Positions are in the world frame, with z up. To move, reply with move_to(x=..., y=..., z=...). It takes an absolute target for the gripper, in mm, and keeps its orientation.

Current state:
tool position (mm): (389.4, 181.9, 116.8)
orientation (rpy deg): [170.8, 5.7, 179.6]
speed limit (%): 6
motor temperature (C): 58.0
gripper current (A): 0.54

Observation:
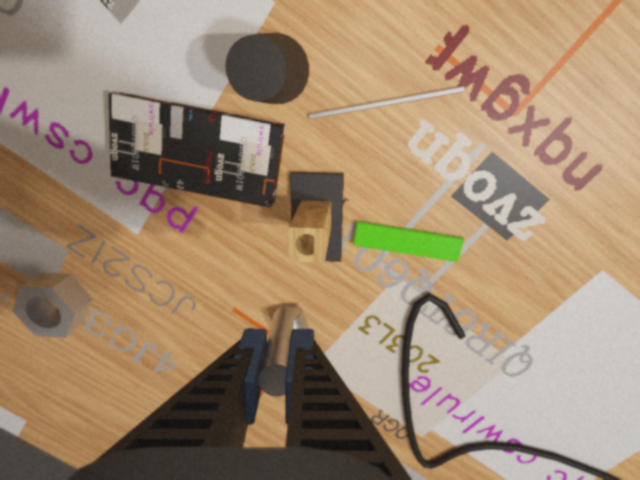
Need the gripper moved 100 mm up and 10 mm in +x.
move_to(x=399.4, y=181.9, z=216.8)
